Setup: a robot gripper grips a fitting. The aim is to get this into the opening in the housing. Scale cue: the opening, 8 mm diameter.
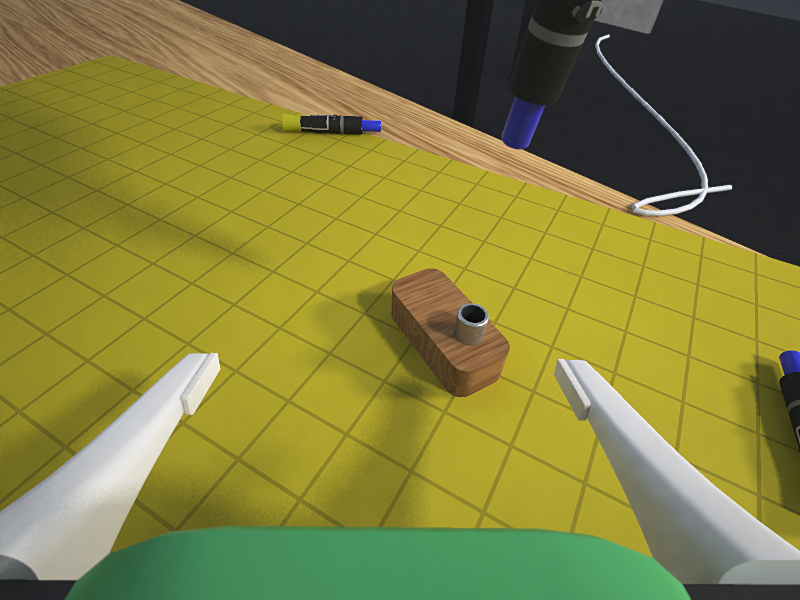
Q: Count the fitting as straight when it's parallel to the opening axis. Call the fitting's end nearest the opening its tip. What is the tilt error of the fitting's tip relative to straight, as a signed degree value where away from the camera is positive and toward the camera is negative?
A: +6.0°
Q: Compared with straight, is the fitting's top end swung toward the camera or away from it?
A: The top end is swung toward the camera.
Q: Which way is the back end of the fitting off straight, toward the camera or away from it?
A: Toward the camera, by 6.0°.
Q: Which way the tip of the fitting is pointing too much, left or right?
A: It points too much to the left.
